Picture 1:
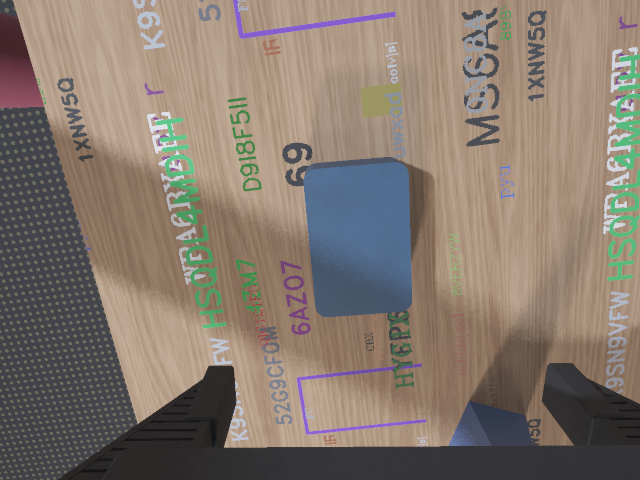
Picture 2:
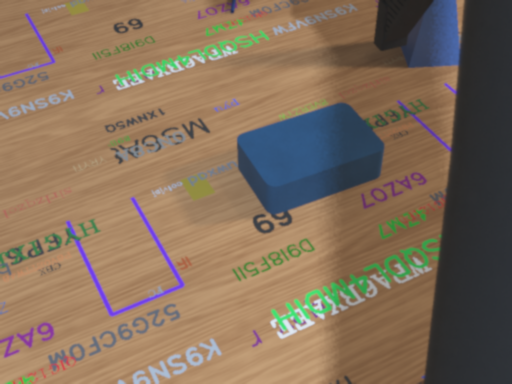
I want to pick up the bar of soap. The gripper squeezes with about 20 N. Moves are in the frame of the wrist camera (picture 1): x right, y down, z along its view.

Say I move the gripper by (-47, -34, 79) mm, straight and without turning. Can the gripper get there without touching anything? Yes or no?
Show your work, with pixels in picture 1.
Path of the gripper's tip: (389, 383) to (272, 267)
Height above the table: 128 mm to 44 mm
Nothing is in the way.
Answer: Yes

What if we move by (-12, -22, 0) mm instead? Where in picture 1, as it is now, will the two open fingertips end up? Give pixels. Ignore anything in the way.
(199, 317) and (507, 314)

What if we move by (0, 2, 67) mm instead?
(261, 343) and (473, 342)

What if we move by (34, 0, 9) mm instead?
(338, 376) and (629, 374)

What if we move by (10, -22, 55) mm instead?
(279, 296) and (503, 294)

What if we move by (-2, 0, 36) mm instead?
(246, 356) and (493, 354)

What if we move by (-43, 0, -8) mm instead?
(92, 393) and (418, 391)
